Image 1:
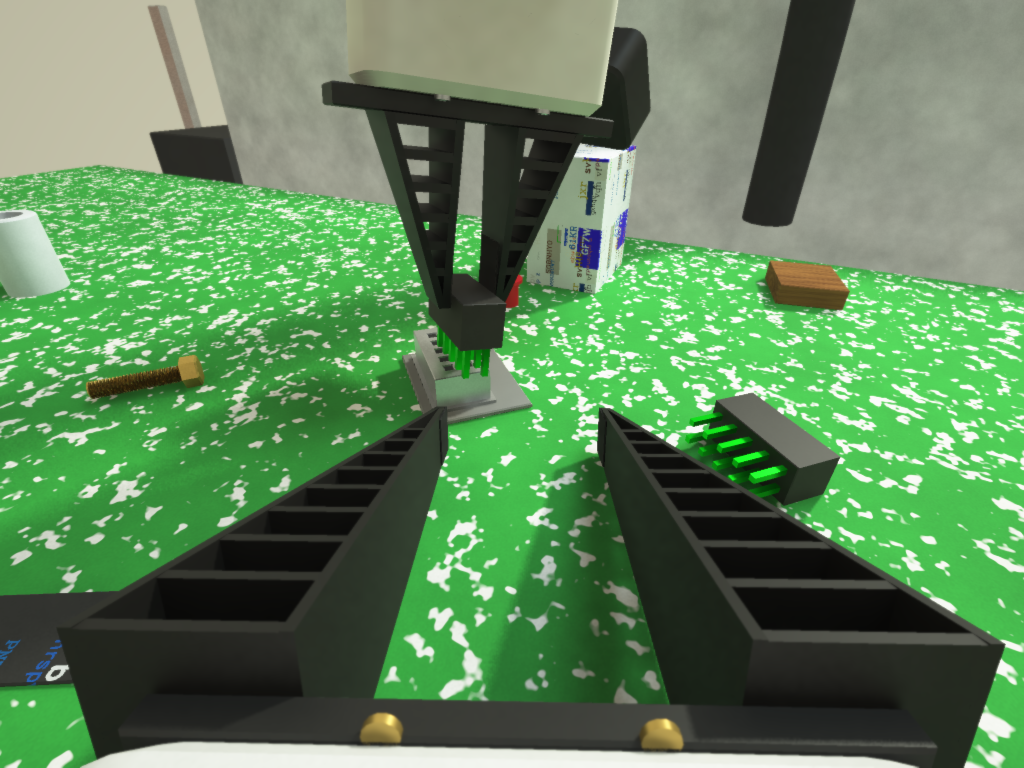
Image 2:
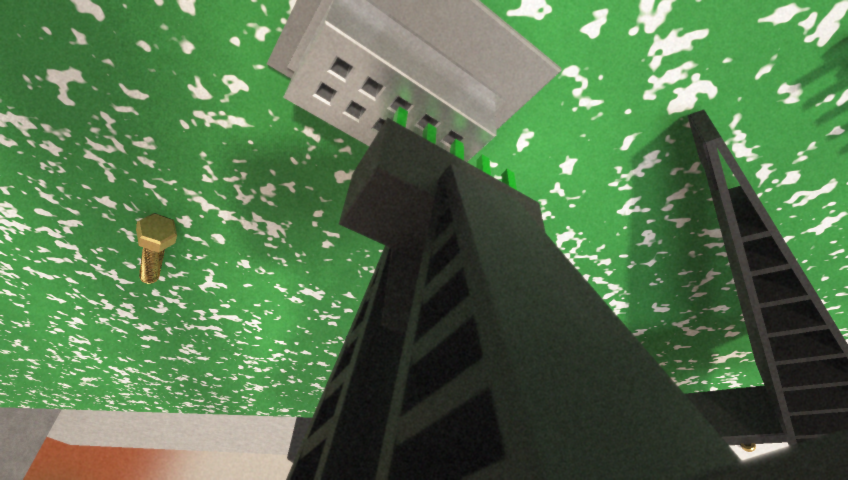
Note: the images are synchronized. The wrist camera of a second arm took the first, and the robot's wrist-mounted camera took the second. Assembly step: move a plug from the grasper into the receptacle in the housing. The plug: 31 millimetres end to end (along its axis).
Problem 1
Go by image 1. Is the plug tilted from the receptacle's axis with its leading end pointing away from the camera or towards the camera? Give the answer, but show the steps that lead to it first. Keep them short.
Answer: If it were straight, the plug would be seen about 61° from end-on
It's seen about 66° from end-on
Its back end leans 66 - 61 = 5° away from the camera, so its leading end points towards the camera
=> Towards
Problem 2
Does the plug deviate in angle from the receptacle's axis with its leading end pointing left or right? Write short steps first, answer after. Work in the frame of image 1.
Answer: Leading end at (461,359)
30 mm back along its center line: (465,290)
If it were straight, that would be at (457,292)
The difference has a component of 8.3 px right
At about 2.57 px/mm, that's 8.3 / 2.57 = 3.2 mm
Its back end leans asin(3.2 / 30) = 6° that way, so its leading end points left
=> Left
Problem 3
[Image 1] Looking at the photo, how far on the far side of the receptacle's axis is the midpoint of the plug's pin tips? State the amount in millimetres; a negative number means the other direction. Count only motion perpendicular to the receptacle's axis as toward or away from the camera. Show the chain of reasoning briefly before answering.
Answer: Image 1: leading end at (461,359), receptacle at (448,348)
Image 2: leading end at (448,156), receptacle at (391,117)
Let g be the gap along the axis, d the offset away from image 1's camera, and s the offset to the right in image 1
s ≈ 4.9 mm
In image 1 it looks -4.9 mm out along the axis: 0.88 g + 0.47 d - 0.01 s = -4.9
In image 2 it looks 15.8 mm across the axis (right is positive): -0.8 d + 0.6 s = 15.8
Solving: g = 3.1 mm, d = -16.1 mm
=> -16.1
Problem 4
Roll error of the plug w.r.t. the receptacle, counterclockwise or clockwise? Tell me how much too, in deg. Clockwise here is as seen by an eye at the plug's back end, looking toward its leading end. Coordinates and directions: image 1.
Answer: Counterclockwise, 4 degrees
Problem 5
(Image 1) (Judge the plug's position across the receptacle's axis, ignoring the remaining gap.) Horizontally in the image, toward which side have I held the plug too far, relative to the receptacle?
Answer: The right.
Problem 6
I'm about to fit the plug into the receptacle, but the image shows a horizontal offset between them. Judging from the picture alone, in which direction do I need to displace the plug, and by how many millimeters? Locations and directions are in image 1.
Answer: Left, 4.9 mm.
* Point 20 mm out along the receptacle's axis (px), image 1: (446,307)
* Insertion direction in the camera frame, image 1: [-0.01, 0.84, 0.54]
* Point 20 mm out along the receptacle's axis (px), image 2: (381,174)
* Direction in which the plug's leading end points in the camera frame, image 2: [0.05, -0.70, 0.72]
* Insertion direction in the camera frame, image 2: [0.07, -0.79, 0.61]
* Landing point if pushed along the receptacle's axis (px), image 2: (448,148)
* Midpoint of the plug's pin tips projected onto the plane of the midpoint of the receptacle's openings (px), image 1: (461,366)
